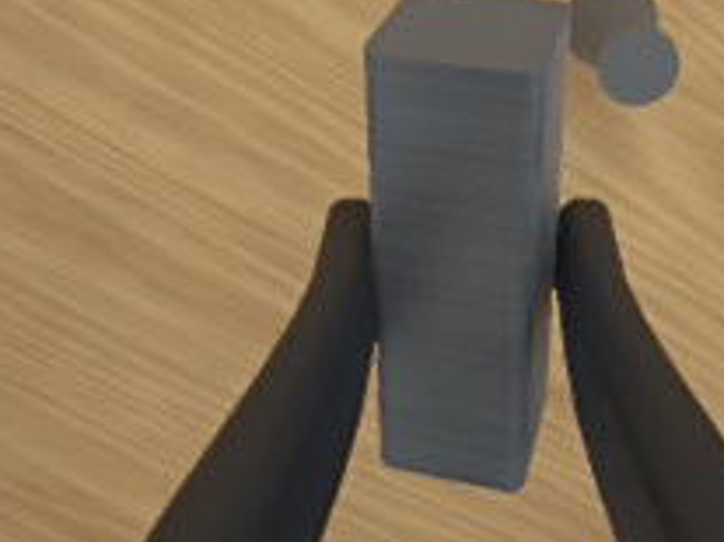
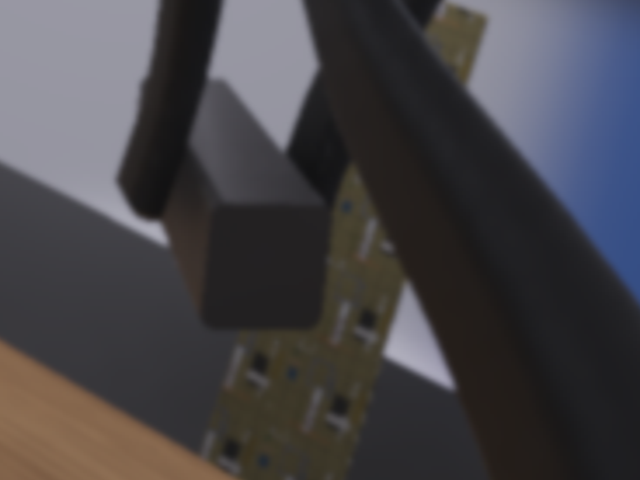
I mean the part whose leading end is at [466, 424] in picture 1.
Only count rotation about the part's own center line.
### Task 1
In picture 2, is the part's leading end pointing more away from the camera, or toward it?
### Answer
toward

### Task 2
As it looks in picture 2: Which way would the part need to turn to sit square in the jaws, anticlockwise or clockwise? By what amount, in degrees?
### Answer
clockwise, 14°

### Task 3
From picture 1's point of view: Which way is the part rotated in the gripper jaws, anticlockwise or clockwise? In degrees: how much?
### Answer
clockwise, 14°

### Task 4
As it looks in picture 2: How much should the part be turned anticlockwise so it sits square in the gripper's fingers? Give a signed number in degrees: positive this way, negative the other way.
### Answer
-14
